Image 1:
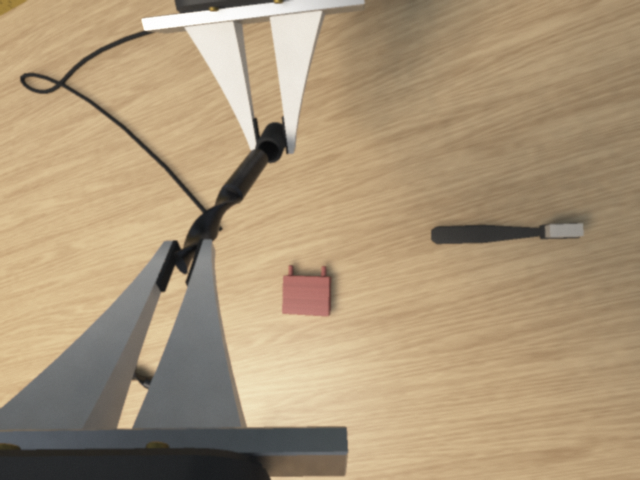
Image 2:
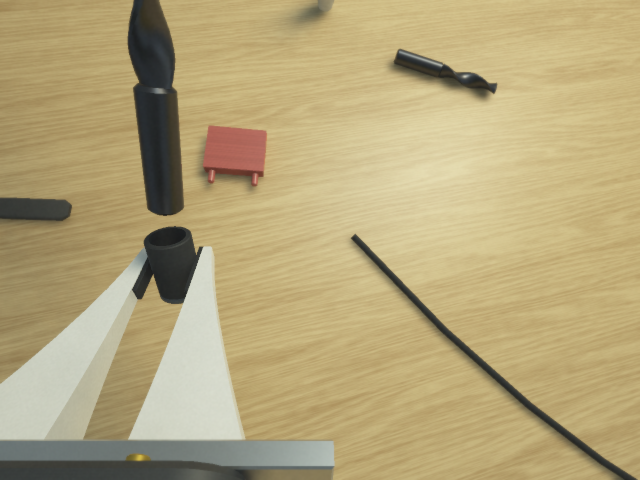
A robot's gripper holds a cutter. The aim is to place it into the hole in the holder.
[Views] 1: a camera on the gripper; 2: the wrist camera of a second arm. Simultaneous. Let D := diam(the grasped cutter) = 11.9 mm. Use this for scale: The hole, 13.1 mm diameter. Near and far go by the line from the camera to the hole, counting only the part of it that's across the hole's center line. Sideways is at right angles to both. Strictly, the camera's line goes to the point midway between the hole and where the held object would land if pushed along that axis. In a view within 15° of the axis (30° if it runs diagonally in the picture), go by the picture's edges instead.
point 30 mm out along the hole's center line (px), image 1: (257, 174)
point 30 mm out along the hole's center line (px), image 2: (146, 157)
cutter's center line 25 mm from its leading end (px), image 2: (159, 137)
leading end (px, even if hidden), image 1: (259, 157)
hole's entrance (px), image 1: (268, 150)

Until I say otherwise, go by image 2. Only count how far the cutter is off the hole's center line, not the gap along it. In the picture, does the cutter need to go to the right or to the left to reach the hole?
It needs to go to the left.

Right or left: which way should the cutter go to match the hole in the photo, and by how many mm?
Left, 1.8 mm
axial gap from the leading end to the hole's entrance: 12.0 mm

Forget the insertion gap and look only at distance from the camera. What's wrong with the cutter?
Too close to the camera.

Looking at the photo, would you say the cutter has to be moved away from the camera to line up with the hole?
Yes
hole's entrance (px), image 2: (167, 236)

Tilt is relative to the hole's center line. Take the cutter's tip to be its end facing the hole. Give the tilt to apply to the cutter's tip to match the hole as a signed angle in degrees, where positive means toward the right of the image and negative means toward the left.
+8°
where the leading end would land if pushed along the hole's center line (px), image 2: (173, 238)
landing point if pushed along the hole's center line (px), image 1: (263, 148)
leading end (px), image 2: (166, 209)
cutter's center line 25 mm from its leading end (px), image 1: (242, 179)

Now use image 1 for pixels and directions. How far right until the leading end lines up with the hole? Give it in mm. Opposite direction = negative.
3.2

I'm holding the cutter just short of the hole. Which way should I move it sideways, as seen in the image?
Right.
